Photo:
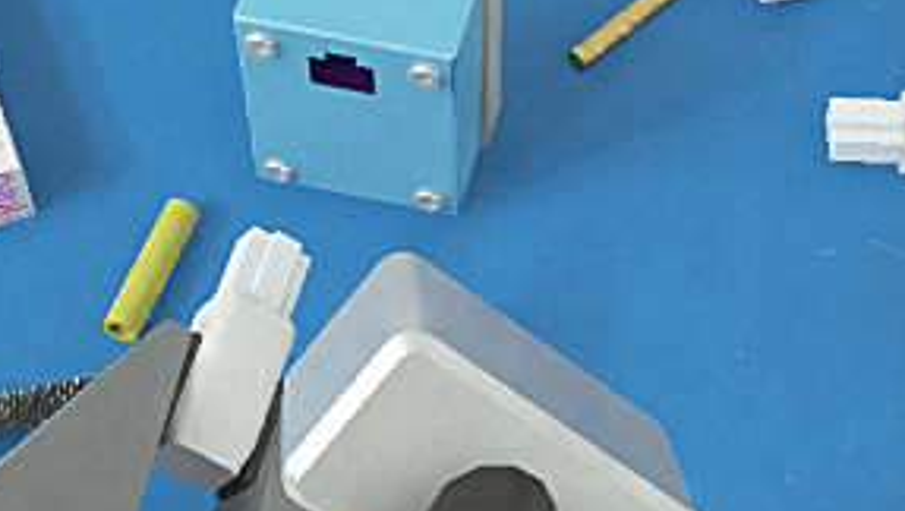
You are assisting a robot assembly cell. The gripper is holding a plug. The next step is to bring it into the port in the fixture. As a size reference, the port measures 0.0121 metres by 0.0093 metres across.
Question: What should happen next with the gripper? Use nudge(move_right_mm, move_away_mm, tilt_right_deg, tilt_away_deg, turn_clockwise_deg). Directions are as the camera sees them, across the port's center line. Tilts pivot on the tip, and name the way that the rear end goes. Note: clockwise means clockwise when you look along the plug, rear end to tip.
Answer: nudge(0.1, -0.1, 0, 0, -34)
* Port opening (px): (342, 75)
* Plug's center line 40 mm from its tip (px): (198, 447)
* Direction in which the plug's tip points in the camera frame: [0.21, -0.75, 0.63]
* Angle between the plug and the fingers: 0.0 degrees
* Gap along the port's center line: 40.8 mm
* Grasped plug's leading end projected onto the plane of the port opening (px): (341, 76)
